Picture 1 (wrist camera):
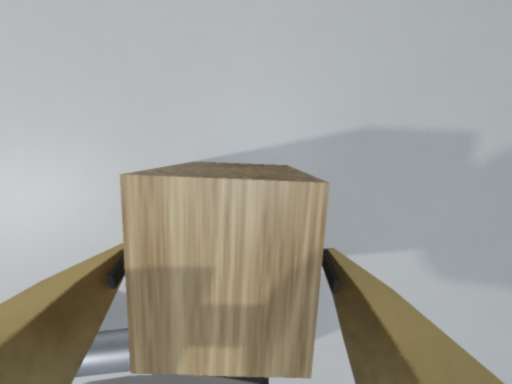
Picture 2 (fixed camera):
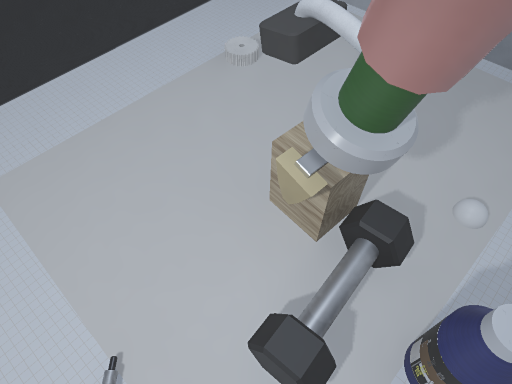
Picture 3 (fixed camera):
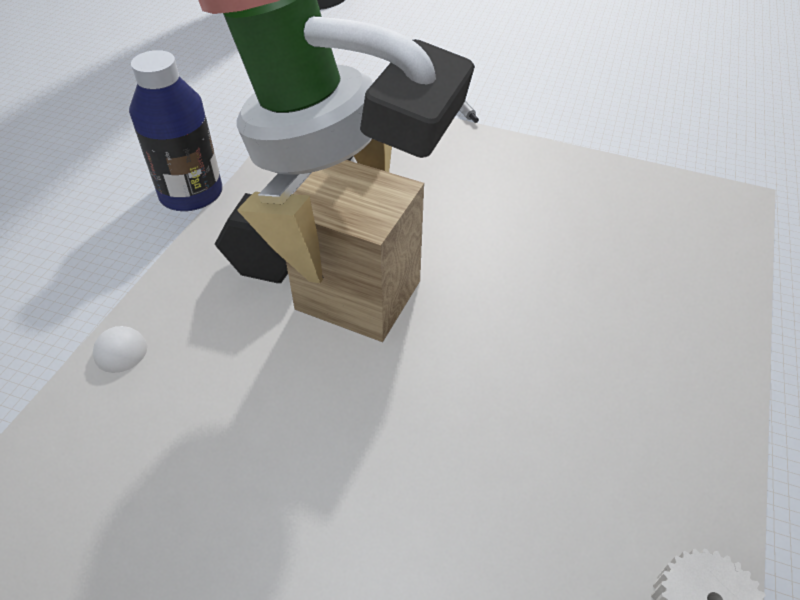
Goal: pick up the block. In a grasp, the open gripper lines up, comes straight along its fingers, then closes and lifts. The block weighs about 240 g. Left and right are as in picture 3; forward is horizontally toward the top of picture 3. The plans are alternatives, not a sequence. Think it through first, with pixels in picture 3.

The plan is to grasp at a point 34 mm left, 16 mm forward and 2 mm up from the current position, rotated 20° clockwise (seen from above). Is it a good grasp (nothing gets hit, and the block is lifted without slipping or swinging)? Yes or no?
Open fingertips: (250, 247) and (348, 186)
Their height above the table: 59 mm
Way in: clear.
The fingers overlap it by 25 mm from their tips.
They only catch its edge, so the first finger pushes it aside.
Answer: No

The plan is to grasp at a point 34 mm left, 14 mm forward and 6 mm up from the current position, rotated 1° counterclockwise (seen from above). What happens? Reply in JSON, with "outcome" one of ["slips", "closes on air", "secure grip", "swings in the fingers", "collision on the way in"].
Open fingertips: (267, 255) and (329, 177)
Their height above the table: 62 mm
Way in: clear.
Between the pads: nothing. They close 2 mm to the side of it.
Answer: {"outcome": "closes on air"}
